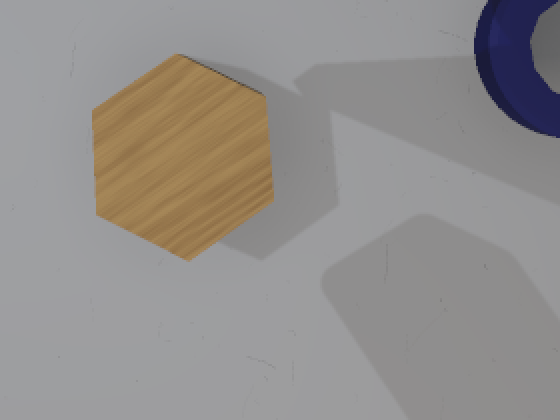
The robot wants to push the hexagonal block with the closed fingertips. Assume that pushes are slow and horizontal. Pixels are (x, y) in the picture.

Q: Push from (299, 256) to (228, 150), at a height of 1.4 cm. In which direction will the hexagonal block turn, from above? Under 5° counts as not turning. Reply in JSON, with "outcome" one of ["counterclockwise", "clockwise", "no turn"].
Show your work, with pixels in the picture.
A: In the picture, it goes mostly up.
The center of mass is at (186, 148).
The push's line passes right of the center of mass.
Pushing up, right of the center of mass, turns it counterclockwise.
Answer: {"outcome": "counterclockwise"}
